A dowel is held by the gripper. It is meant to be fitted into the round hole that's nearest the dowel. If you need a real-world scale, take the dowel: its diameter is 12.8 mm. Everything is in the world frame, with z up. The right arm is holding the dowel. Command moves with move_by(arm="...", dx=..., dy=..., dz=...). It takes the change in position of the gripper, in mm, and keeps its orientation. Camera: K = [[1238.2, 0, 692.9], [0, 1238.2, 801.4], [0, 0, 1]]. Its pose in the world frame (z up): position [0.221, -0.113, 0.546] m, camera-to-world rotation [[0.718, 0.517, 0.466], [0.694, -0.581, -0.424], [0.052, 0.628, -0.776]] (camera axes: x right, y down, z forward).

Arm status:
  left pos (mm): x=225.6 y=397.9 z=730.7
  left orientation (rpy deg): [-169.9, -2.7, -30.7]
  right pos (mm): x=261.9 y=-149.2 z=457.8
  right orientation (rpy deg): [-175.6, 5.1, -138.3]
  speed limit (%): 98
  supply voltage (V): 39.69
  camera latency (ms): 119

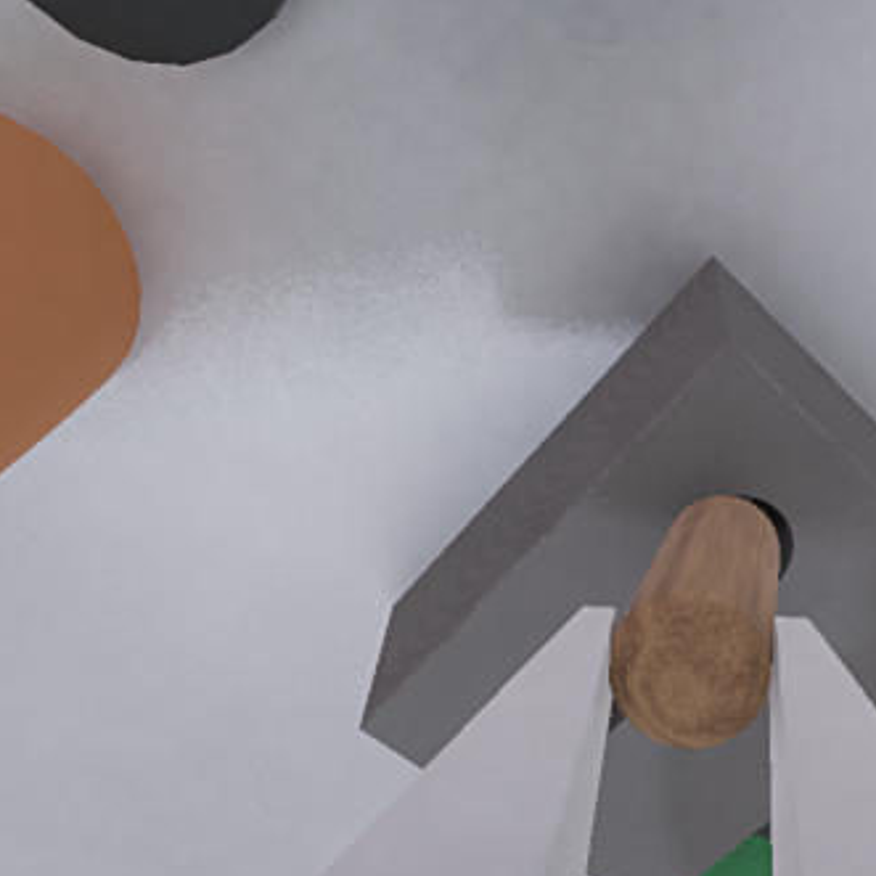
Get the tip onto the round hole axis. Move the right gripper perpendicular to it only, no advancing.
move_by(arm="right", dx=1.5, dy=0.6, dz=0.0)

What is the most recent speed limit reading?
98%
